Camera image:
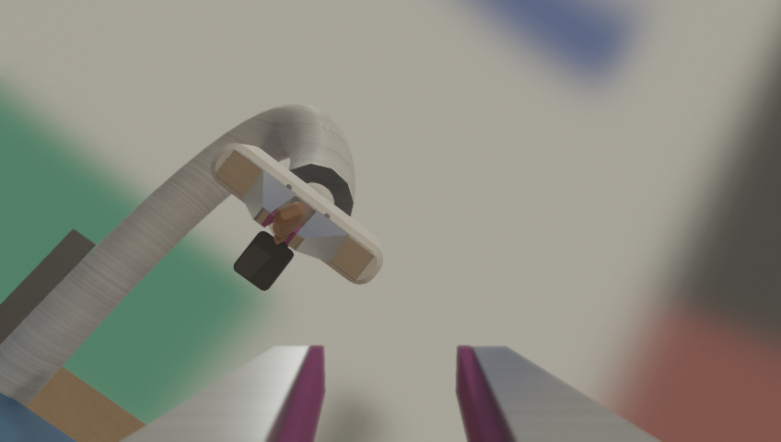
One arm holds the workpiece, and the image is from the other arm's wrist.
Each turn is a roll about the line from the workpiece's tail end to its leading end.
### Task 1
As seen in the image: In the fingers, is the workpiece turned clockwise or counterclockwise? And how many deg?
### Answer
Clockwise, 25.7°
